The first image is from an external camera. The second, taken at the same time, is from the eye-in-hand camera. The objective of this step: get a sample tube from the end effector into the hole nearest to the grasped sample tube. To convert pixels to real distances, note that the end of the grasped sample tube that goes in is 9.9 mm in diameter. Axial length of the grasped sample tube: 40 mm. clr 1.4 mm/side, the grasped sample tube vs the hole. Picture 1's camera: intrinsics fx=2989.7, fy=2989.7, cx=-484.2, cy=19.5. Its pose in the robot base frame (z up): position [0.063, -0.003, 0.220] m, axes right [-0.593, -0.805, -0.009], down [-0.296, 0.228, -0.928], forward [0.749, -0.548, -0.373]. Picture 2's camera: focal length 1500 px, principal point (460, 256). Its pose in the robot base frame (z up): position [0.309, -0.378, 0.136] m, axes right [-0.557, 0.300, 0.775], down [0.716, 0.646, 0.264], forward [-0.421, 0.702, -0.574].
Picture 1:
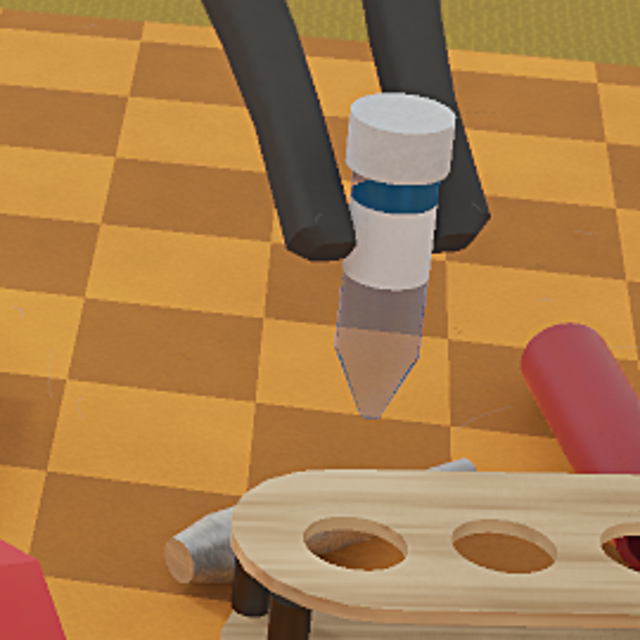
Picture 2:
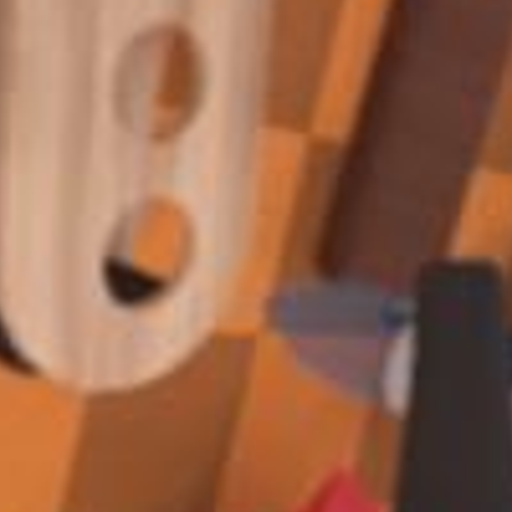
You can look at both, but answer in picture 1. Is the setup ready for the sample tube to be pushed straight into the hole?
Yes. It's lined up and straight, so push it straight in.
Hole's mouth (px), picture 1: (355, 543)
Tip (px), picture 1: (369, 414)
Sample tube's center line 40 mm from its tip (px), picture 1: (402, 115)
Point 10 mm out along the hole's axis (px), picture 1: (363, 473)
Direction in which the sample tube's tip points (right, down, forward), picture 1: [0.01, 0.93, 0.37]
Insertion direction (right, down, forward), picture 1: [0.01, 0.93, 0.37]
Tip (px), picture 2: (270, 302)
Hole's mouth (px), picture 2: (149, 254)
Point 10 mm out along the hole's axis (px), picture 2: (214, 279)
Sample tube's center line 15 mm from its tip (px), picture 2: (384, 348)
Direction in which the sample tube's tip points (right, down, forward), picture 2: [-0.77, -0.26, 0.58]
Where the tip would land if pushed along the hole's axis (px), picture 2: (149, 254)
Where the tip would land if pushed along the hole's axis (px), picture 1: (355, 543)
